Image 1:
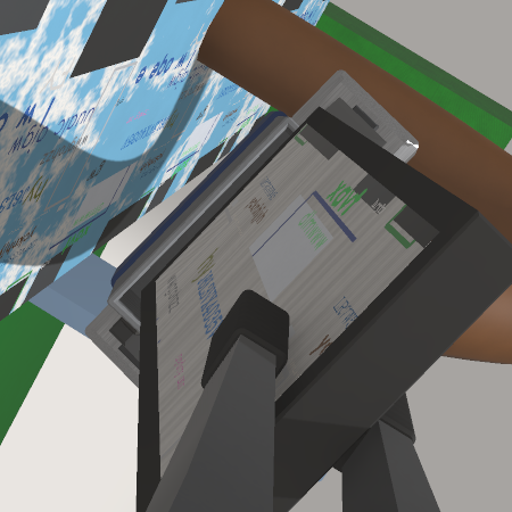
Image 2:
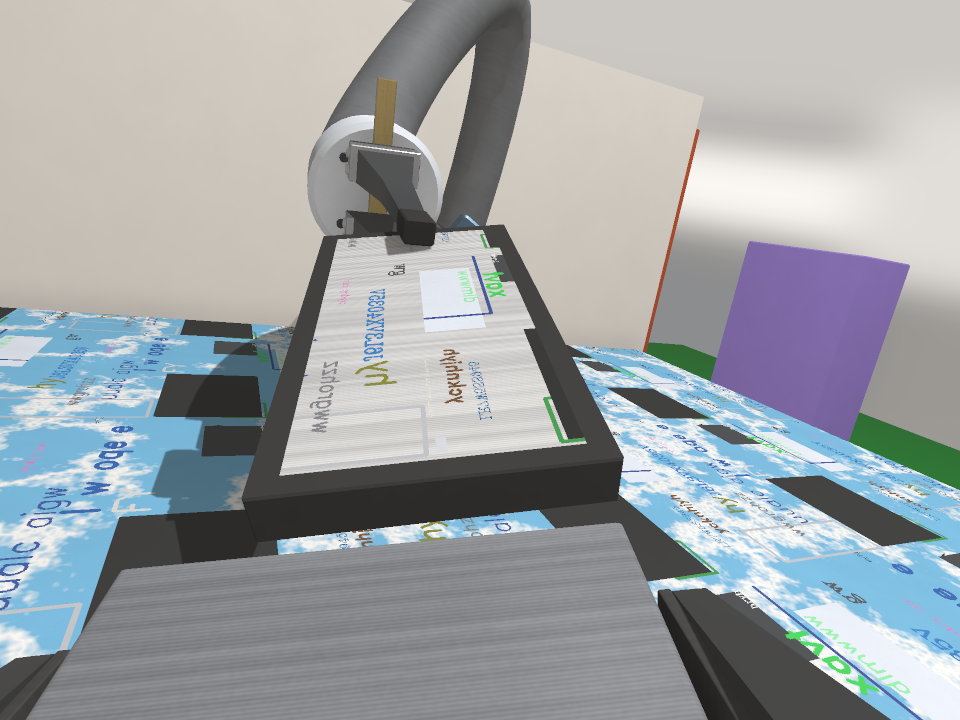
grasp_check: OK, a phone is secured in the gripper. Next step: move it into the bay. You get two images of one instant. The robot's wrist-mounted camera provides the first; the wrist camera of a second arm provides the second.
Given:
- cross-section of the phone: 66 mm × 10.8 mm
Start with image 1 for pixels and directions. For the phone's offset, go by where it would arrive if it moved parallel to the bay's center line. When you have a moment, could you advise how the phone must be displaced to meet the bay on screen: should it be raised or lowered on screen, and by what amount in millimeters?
Lowered, 6 mm

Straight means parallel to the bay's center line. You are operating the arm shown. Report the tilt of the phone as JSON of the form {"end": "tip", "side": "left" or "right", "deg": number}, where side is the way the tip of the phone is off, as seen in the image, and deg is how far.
{"end": "tip", "side": "left", "deg": 2}

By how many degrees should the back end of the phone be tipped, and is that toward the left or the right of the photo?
2°, toward the left.

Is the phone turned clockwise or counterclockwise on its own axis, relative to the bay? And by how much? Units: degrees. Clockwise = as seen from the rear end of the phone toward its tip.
Counterclockwise, 1°

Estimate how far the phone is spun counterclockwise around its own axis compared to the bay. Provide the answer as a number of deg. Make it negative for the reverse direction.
+1

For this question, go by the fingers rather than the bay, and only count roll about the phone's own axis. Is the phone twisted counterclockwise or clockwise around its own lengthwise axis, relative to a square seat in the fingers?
Clockwise

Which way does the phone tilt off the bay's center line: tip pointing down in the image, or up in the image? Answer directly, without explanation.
Up

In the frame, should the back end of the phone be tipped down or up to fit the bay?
up
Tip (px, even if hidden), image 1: (244, 212)
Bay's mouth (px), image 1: (218, 228)
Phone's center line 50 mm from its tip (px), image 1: (266, 261)
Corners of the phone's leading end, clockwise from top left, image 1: (318, 108), (345, 134), (171, 315), (143, 290)
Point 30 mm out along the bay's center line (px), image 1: (220, 243)
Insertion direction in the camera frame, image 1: [-0.11, -0.09, 0.99]
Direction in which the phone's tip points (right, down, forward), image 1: [-0.15, -0.20, 0.97]
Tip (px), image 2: (441, 501)
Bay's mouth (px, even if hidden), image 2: (383, 584)
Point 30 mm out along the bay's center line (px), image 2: (394, 464)
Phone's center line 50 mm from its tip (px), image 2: (427, 355)
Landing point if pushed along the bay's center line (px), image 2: (442, 577)
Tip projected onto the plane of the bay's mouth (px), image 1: (241, 206)

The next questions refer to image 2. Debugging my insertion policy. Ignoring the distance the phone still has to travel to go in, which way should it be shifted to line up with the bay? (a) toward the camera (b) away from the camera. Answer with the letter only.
b
